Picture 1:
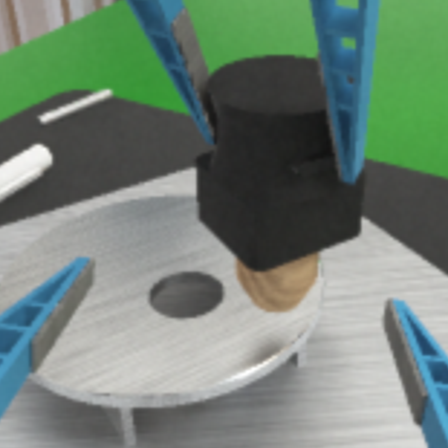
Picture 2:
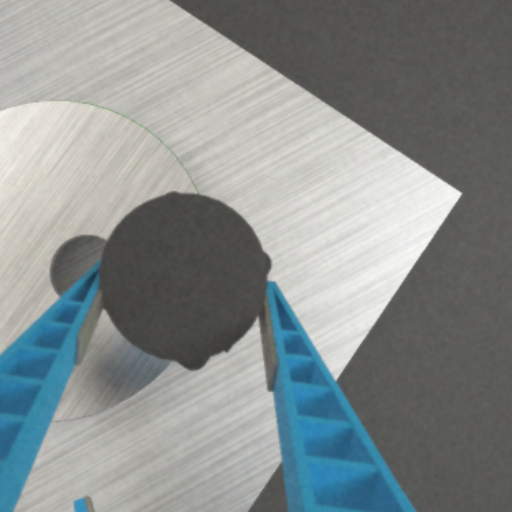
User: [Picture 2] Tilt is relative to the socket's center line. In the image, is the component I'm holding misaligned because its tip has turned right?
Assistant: No
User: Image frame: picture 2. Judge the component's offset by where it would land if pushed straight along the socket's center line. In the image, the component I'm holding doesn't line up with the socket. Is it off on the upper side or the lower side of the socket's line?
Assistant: lower
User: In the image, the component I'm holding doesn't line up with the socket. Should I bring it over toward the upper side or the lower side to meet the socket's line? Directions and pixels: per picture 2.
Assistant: upper
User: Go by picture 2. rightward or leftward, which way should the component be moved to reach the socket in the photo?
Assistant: leftward
